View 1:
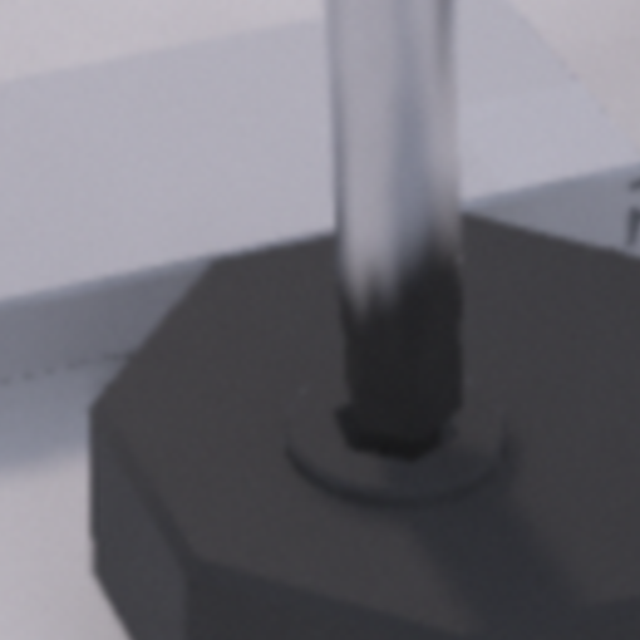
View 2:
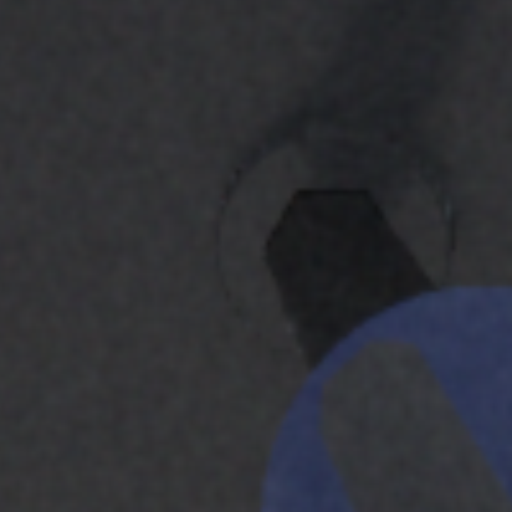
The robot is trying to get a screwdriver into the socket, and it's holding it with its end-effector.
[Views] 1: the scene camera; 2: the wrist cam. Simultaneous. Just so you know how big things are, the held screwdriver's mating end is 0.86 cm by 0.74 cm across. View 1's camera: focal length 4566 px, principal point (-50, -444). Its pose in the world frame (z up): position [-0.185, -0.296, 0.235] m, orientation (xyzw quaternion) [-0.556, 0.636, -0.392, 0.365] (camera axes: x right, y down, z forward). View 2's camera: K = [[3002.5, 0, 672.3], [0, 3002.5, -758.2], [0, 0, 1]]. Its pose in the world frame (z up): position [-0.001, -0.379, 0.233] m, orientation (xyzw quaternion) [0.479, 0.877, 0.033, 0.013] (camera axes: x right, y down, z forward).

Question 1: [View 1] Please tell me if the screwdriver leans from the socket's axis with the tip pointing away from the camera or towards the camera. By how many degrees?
16° away
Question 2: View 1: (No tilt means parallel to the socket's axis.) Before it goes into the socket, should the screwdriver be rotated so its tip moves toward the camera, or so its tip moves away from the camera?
It should be rotated so its tip moves toward the camera.
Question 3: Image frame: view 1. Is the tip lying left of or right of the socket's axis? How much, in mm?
0.6 mm right
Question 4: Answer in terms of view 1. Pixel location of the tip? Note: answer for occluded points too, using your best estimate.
(404, 400)
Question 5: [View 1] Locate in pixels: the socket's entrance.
(395, 423)
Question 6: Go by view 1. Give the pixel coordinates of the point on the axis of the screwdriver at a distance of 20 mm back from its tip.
(397, 216)
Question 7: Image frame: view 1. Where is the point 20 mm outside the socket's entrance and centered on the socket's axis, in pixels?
(399, 186)
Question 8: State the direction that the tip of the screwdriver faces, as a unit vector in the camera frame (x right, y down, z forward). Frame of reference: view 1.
[0.09, 0.75, 0.66]
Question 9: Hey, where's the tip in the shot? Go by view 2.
(328, 251)
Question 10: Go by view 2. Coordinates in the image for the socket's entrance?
(332, 248)
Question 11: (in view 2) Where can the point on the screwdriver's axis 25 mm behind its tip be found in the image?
(382, 345)
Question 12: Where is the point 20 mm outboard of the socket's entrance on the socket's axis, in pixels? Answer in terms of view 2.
(298, 384)
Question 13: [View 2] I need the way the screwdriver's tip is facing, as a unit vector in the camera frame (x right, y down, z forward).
[-0.23, 0.11, 0.97]
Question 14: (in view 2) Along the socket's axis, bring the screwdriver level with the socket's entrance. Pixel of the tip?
(332, 236)
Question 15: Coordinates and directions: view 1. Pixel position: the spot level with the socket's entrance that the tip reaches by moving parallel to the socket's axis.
(403, 429)
